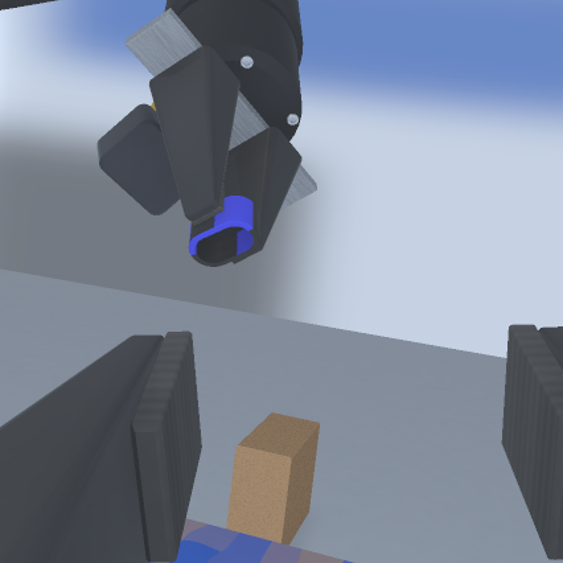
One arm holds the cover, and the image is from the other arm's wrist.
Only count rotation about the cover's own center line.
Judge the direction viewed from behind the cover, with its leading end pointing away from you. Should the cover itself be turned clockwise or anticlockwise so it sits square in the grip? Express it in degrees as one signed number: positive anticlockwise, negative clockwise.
-4.7
